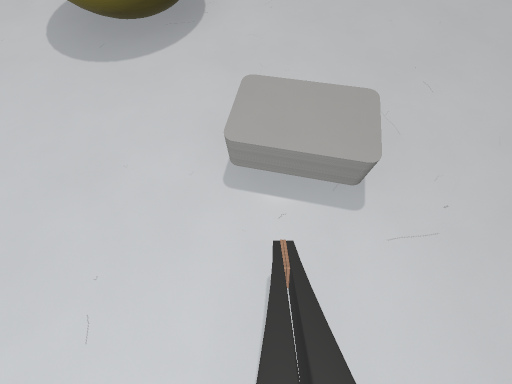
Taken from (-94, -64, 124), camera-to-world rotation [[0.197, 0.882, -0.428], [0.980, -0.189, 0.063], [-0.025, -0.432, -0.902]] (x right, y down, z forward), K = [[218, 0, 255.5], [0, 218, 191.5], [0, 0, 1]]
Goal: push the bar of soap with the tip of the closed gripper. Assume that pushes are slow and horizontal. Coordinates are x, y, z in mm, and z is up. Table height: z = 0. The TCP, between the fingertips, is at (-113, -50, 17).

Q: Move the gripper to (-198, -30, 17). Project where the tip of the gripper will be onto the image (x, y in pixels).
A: (280, 113)

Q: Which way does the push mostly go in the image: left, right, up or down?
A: up

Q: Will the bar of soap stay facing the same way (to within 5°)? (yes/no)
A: no

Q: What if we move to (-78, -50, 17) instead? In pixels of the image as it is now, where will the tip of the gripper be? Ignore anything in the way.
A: (303, 333)

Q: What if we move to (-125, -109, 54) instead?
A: (114, 228)
